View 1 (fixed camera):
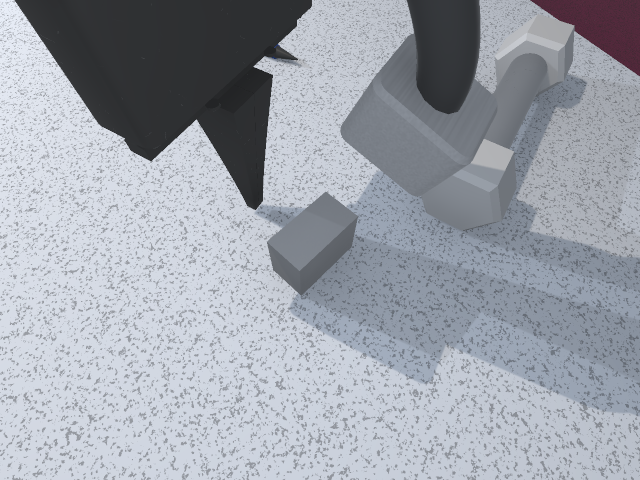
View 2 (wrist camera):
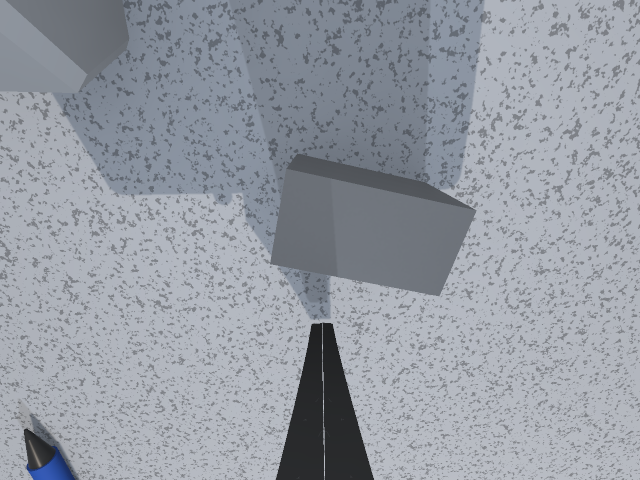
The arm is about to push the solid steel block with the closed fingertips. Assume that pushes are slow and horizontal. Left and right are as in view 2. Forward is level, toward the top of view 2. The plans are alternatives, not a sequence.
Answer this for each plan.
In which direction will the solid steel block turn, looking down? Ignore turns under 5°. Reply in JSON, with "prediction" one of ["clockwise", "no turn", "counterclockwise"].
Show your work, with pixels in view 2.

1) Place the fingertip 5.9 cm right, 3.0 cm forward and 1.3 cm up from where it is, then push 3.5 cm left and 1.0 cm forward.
Center of mass: (359, 216)
Path: (538, 268) to (414, 233)
The line of the push goes through the center of mass.
That leaves almost no lever to turn it.
Answer: {"prediction": "no turn"}

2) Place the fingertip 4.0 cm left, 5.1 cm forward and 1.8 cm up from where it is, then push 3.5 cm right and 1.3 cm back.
Center of mass: (359, 216)
Path: (149, 198) to (305, 250)
Looking along the push, its line passes 1.1 cm right of the center of mass.
Pushing on the right turns it counterclockwise.
Answer: {"prediction": "counterclockwise"}

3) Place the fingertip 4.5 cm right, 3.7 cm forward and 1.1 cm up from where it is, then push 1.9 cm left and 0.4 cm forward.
Center of mass: (359, 216)
Path: (488, 243) to (419, 229)
The line of the push goes through the center of mass.
That leaves almost no lever to turn it.
Answer: {"prediction": "no turn"}
